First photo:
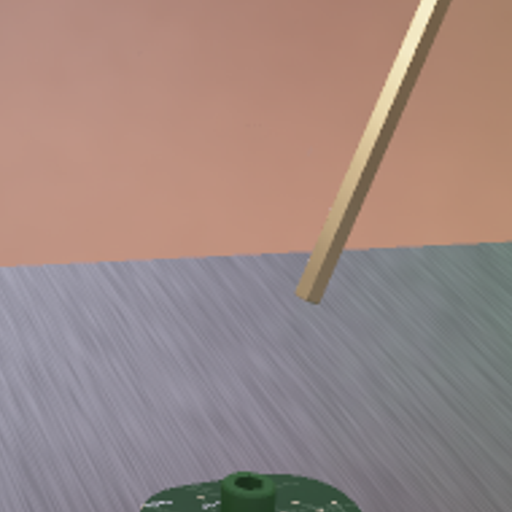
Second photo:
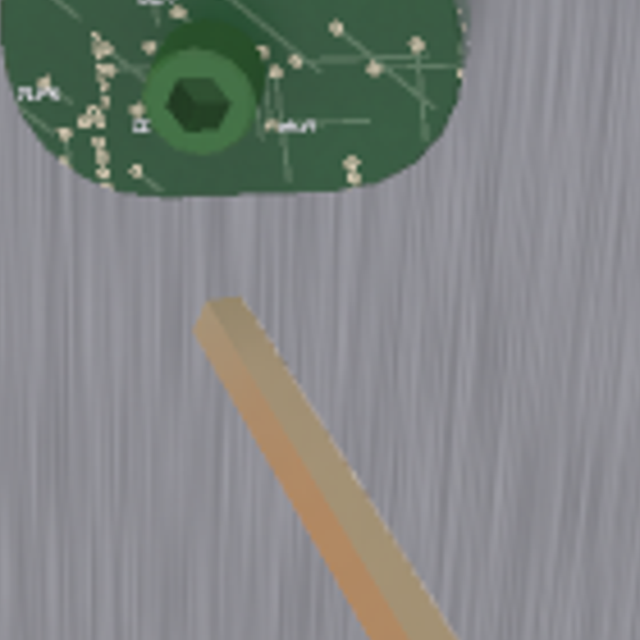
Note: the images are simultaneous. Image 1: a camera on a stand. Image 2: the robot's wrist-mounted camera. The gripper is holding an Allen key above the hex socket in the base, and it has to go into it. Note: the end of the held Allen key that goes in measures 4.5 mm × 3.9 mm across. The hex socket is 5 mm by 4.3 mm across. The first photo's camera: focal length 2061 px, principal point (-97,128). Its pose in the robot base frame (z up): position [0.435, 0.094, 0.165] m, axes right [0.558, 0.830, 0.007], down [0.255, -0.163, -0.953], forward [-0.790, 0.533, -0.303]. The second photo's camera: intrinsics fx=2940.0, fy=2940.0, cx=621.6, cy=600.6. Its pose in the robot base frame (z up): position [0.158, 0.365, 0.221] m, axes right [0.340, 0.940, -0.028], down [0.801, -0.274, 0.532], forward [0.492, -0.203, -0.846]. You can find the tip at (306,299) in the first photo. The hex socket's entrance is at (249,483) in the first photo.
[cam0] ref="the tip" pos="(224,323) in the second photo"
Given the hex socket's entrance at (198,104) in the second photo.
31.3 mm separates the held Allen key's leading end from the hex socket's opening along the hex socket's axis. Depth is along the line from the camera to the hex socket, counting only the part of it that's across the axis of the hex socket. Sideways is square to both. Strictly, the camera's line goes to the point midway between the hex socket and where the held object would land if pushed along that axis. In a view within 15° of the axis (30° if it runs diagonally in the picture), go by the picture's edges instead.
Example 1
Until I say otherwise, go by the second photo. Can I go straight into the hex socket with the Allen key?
No. Tilt the Allen key's back end 20° left and 10° to the far side, pivoting on its tip. Turn it 3° counterclockwise, as seen from its back end. Shift the Allen key 7 mm left. Then slide it straight in.
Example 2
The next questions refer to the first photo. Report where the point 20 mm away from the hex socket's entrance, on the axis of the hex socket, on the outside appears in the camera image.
(256,365)
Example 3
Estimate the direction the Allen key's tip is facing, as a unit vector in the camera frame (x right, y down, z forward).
[-0.36, 0.92, 0.16]
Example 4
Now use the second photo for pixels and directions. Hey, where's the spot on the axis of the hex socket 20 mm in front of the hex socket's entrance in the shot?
(154,216)
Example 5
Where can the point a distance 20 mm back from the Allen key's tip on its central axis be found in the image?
(302,453)
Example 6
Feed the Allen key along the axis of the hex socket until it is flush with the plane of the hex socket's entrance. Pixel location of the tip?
(283,136)
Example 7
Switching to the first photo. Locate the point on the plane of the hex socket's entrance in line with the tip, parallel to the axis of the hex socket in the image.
(293,486)
